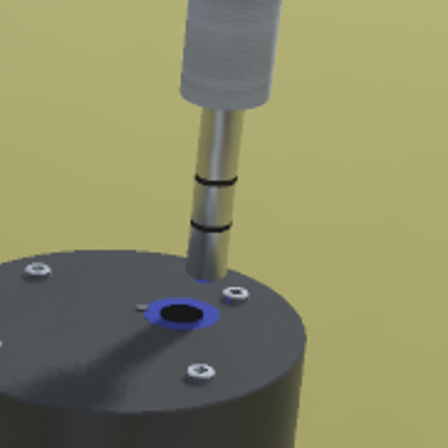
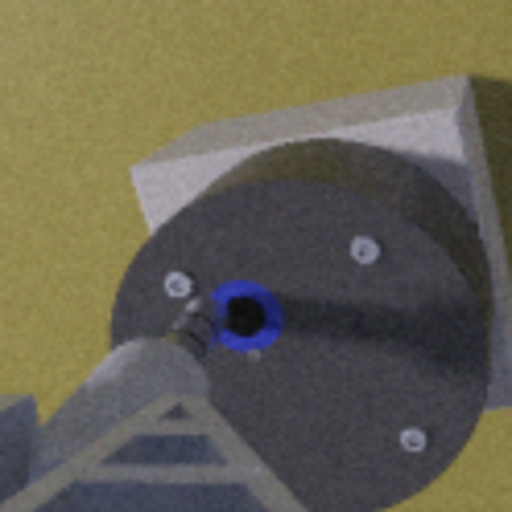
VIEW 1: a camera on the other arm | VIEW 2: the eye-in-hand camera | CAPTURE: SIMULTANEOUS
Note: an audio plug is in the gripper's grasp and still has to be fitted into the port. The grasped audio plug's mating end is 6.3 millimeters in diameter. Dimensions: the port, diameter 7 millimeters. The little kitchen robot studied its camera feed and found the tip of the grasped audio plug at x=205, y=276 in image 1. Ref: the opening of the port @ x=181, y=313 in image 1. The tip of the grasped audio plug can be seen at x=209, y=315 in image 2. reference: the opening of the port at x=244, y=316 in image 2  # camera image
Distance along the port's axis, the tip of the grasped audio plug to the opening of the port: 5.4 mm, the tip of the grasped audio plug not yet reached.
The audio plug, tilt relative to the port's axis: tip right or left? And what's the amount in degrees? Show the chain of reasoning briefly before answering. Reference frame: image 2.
Tip at x=209, y=315
30 mm back along its center line: x=153, y=389
If it were straight, that would be at x=143, y=398
The difference has a component of 10.7 px right
At about 8.32 px/mm, that's 10.7 / 8.32 = 1.3 mm
Its back end leans asin(1.3 / 30) = 2° that way, so its tip points left
So: 2 degrees left

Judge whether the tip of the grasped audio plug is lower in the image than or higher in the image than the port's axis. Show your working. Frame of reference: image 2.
Tip at x=209, y=315, port at x=244, y=316
Gap along the axis ≈ 5.4 mm
Pushed straight in, it lands at x=218, y=303
Its miss has a component of 13.1 px up in the image
Scale that way ≈ 6.07 px/mm
Offset = 13.1 / 6.07 = 2.2 mm
So: Higher

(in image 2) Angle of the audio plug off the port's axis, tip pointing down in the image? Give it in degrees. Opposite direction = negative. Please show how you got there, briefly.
Tip at x=209, y=315
30 mm back along its center line: x=153, y=389
If it were straight, that would be at x=143, y=398
The difference has a component of 9.2 px up in the image
At about 7.47 px/mm, that's 9.2 / 7.47 = 1.2 mm
Its back end leans asin(1.2 / 30) = 2° that way, so its tip points down in the image
So: 2
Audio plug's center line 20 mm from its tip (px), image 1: x=218, y=156
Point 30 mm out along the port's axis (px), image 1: x=194, y=129
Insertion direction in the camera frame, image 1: [0.02, 0.84, 0.55]
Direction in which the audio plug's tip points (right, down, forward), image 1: [0.01, 0.80, 0.60]
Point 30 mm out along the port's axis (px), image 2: x=188, y=396
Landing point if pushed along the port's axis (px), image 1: x=202, y=307

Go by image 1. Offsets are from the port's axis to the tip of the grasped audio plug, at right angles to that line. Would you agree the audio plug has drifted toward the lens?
No

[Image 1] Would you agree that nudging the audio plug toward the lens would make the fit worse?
No
